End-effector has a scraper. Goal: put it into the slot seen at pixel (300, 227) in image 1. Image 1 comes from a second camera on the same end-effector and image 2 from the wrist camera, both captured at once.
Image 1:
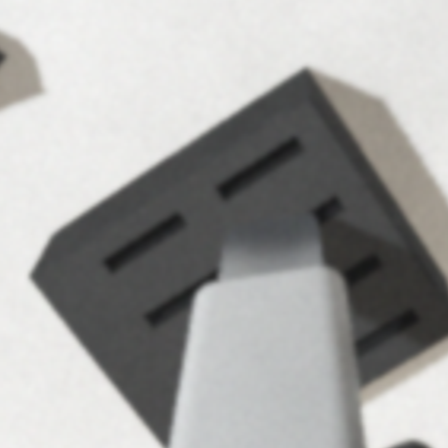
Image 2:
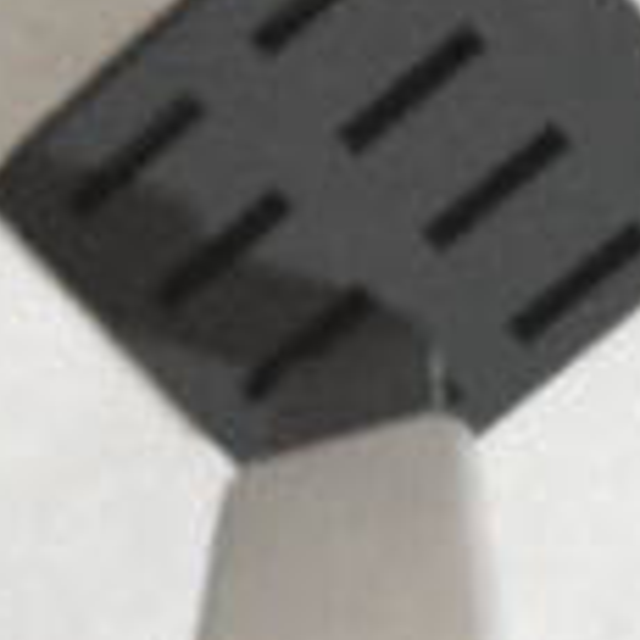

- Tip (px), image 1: (272, 221)
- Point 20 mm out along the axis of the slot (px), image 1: (302, 265)
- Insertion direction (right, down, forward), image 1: [0.00, -0.33, 0.94]
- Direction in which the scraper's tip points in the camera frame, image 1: [0.00, -0.33, 0.94]
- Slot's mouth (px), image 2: (307, 345)
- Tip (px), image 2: (357, 349)
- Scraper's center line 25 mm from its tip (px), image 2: (354, 432)
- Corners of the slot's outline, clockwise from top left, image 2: (233, 386), (360, 280), (382, 303), (255, 408)
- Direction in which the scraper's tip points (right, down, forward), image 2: [0.01, -0.33, 0.94]
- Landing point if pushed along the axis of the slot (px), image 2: (357, 349)
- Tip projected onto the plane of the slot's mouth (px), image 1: (272, 221)
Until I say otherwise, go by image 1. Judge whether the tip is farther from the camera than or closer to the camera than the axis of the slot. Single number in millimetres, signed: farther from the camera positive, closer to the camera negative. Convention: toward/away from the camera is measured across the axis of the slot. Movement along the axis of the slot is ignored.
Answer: -1.2
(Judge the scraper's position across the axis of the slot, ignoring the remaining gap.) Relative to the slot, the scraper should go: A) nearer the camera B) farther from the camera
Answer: B
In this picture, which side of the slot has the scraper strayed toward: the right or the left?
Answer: It has strayed toward the left.
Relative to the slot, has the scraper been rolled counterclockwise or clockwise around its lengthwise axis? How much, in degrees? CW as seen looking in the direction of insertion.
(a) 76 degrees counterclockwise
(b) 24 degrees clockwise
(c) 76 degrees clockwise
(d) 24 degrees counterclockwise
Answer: b
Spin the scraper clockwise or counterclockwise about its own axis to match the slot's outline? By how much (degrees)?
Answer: 24 degrees counterclockwise
